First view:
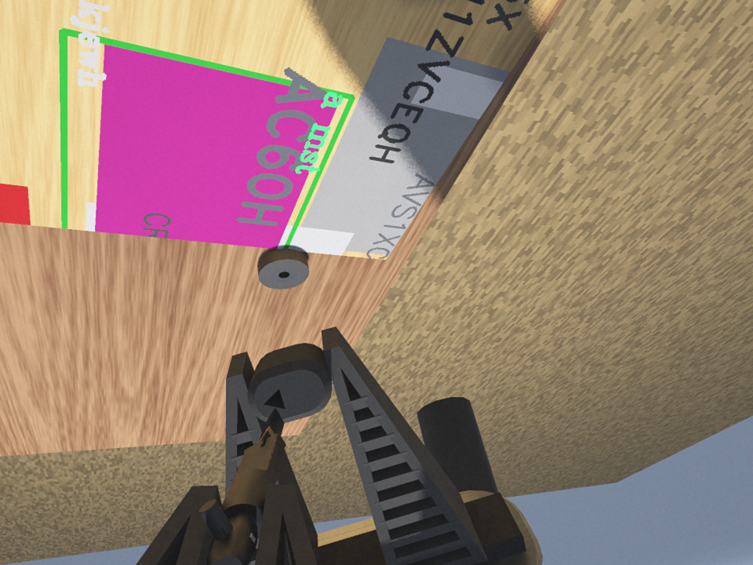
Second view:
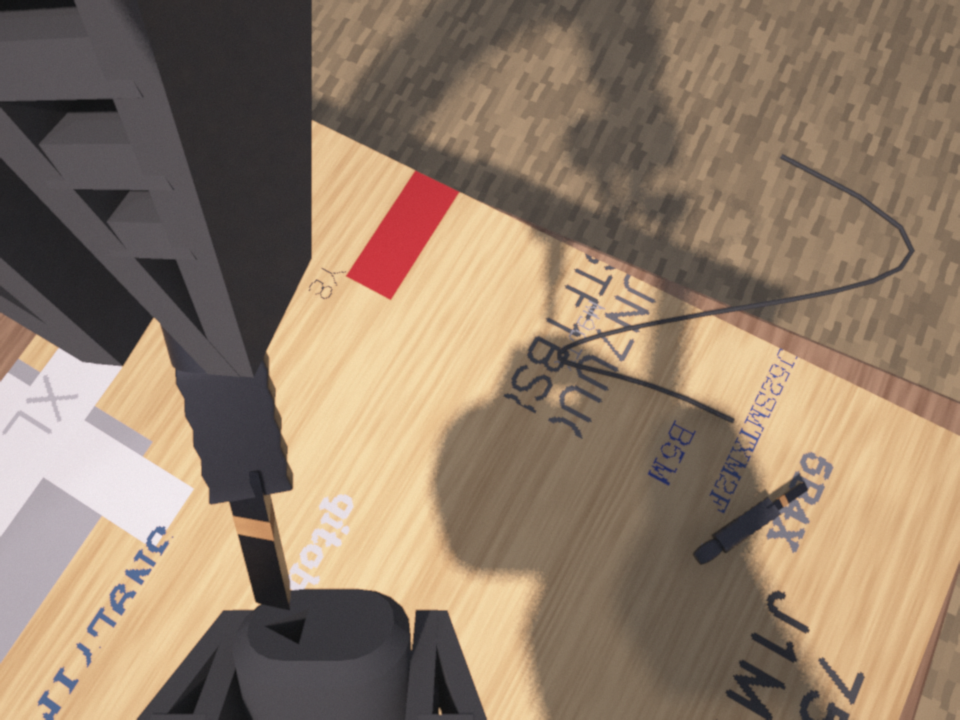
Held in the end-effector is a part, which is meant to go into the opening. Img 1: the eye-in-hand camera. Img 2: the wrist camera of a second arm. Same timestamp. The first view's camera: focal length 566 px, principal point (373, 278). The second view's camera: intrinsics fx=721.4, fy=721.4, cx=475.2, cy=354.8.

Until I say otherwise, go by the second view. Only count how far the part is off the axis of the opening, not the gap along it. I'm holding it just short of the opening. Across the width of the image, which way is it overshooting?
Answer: To the left.

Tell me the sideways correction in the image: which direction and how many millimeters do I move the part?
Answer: Right, 0.8 mm

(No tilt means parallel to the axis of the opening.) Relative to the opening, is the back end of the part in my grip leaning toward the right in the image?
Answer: No

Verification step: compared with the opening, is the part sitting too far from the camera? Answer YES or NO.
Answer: NO

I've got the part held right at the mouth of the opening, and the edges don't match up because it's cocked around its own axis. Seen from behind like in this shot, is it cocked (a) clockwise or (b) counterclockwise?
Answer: b

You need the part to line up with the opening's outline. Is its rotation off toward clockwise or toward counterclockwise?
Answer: It's off toward counterclockwise.

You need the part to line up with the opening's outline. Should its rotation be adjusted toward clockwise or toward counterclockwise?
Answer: It should be adjusted toward clockwise.
